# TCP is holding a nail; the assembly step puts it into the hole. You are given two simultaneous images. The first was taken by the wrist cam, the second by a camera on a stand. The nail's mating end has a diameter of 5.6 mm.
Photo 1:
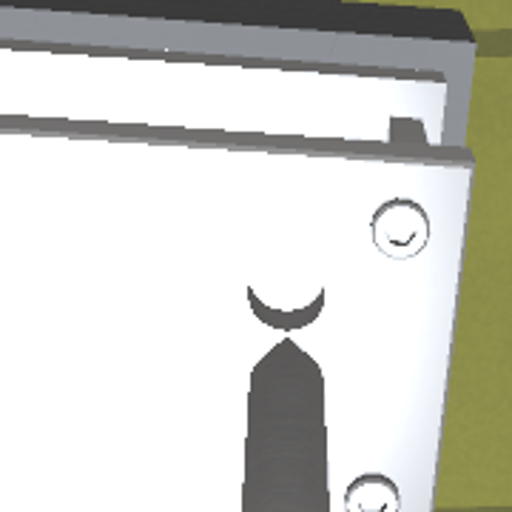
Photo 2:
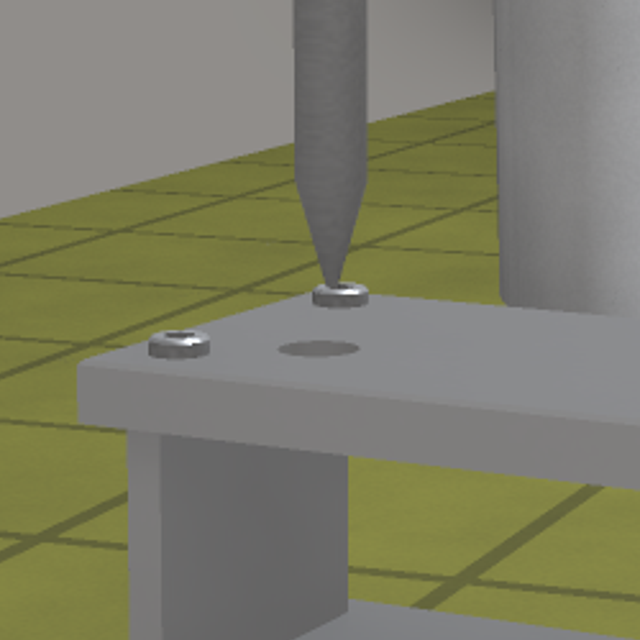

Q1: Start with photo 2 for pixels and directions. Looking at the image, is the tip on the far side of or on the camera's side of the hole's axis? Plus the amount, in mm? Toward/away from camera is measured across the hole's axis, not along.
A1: Far side, 2 mm
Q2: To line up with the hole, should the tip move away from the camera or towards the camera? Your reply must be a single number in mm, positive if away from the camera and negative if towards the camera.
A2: -2
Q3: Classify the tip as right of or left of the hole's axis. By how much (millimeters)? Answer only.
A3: Right, 1 mm
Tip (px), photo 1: [287, 341]
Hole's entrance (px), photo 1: [286, 294]
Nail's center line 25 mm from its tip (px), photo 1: [285, 482]
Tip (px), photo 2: [332, 287]
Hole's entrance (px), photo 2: [318, 348]
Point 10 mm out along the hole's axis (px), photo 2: [318, 220]
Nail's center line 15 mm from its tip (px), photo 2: [330, 96]
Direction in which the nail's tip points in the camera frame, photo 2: [-0.01, 0.99, 0.12]
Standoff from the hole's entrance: 4 mm
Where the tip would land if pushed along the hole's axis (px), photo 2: [332, 343]
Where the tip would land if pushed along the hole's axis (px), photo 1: [287, 321]
